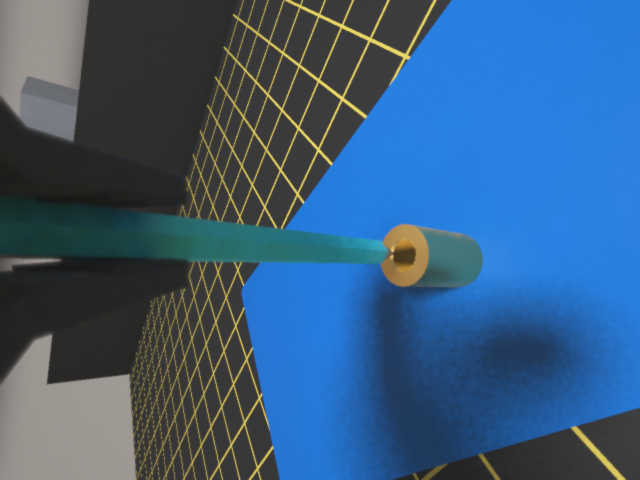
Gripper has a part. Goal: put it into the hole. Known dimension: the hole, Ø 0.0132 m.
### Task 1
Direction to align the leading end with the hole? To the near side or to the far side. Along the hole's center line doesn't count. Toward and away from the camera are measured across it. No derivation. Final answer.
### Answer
Far side
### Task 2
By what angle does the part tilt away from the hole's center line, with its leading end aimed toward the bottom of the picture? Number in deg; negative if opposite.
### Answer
-1
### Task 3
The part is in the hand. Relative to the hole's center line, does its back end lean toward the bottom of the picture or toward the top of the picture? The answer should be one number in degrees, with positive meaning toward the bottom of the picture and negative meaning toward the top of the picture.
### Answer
1
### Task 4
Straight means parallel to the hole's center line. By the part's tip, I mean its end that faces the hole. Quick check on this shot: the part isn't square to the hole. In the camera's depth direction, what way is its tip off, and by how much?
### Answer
Away from the camera, 15°
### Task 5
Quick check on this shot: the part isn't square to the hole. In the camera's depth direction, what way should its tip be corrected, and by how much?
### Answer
Toward the camera, 15°
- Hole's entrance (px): (402, 255)
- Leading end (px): (393, 253)
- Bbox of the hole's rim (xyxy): [391, 240, 414, 269]
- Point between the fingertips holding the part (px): (141, 232)
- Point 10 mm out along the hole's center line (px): (387, 253)
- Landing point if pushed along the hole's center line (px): (408, 255)
